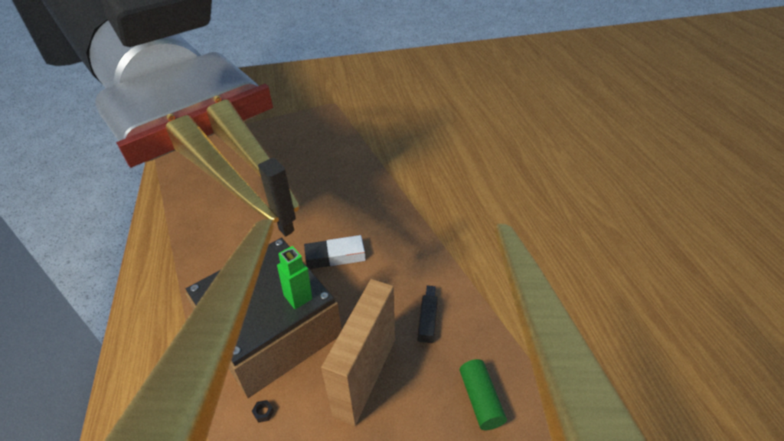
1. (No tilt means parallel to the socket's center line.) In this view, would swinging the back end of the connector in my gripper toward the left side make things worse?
Yes
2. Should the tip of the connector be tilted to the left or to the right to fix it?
The tip should be tilted to the left.
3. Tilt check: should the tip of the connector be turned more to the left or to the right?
left
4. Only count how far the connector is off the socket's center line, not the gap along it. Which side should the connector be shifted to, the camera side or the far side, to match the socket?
The far side, 4 mm.
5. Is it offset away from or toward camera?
Toward
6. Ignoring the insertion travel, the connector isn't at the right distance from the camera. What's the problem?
It's too close to the camera.
